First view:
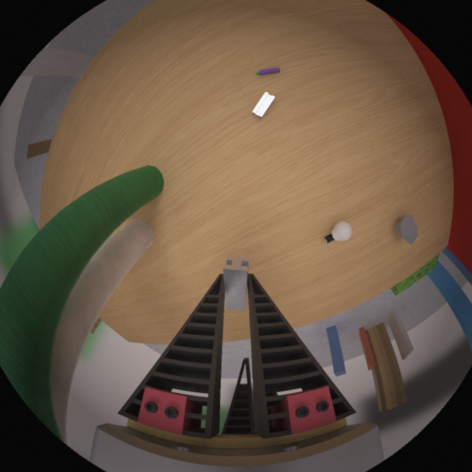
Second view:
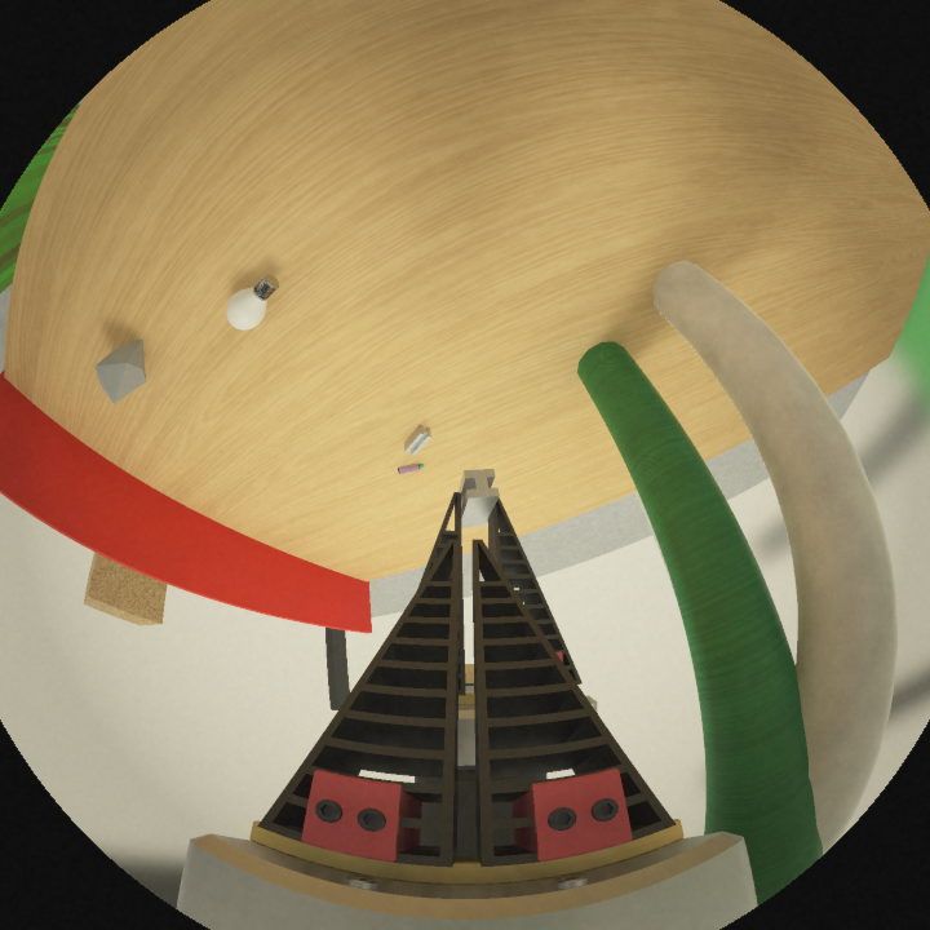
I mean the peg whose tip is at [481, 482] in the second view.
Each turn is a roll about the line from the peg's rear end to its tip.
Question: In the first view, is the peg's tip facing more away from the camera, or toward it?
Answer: Away
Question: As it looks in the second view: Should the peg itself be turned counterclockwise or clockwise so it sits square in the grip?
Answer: Clockwise
